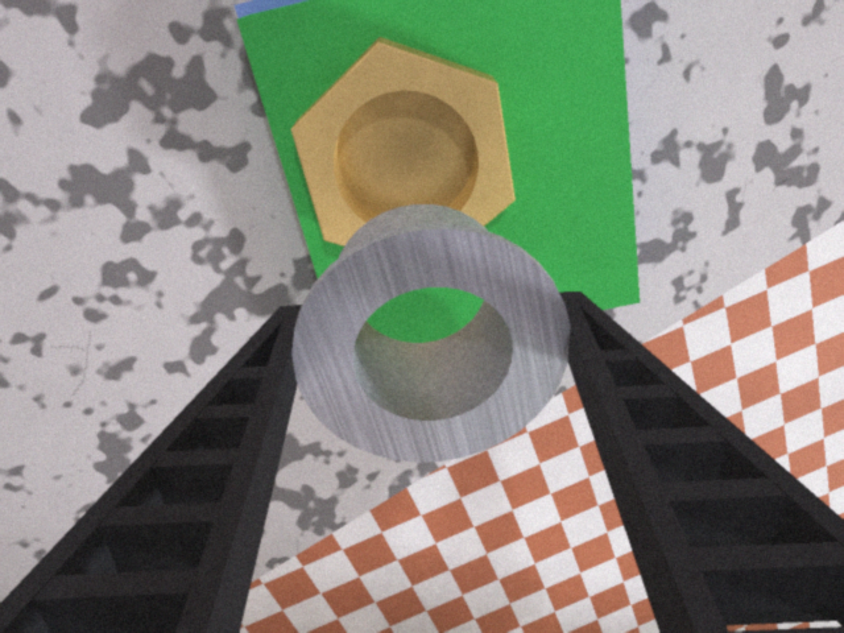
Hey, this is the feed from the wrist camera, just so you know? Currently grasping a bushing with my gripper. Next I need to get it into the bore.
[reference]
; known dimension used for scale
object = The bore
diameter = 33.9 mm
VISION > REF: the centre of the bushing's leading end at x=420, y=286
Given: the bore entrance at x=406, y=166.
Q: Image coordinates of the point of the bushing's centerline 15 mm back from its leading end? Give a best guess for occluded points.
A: x=427, y=326
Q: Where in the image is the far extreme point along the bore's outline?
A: x=408, y=234
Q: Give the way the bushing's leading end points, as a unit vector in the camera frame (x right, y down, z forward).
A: [-0.08, -0.53, 0.85]
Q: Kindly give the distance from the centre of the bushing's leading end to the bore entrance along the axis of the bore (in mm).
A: 38.2
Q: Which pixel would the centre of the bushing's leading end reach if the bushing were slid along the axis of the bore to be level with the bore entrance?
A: x=417, y=219
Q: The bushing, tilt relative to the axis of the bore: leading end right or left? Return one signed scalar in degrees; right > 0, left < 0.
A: -3
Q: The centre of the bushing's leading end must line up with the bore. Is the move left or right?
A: left
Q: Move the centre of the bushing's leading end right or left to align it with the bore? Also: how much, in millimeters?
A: 2.2 mm left
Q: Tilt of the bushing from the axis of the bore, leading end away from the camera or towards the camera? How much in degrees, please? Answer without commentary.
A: 3° towards
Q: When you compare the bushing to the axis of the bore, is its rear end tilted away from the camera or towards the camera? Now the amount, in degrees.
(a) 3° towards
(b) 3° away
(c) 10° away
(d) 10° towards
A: b
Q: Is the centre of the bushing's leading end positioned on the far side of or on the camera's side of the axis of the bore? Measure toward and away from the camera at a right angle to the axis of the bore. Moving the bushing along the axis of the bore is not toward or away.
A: far side
